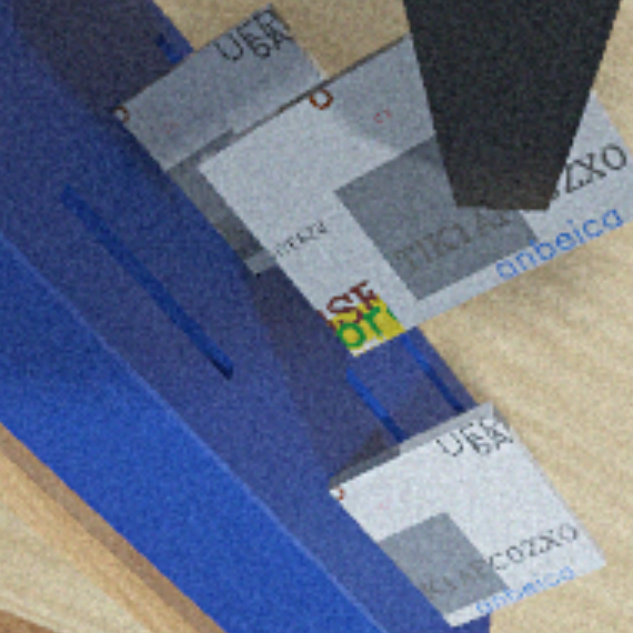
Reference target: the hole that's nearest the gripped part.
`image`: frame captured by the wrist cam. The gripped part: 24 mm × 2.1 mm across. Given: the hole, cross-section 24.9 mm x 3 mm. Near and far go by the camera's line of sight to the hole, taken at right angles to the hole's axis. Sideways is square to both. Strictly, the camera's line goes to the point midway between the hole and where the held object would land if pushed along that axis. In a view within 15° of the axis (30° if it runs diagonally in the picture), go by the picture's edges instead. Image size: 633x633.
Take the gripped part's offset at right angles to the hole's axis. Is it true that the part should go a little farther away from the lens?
No
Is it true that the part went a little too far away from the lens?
Yes
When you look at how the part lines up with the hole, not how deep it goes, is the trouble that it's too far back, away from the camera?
Yes
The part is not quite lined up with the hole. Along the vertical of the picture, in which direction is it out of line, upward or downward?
Downward
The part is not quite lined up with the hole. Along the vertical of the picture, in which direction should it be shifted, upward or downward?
Upward
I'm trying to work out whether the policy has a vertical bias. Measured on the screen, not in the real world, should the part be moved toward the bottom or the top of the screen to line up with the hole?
Top
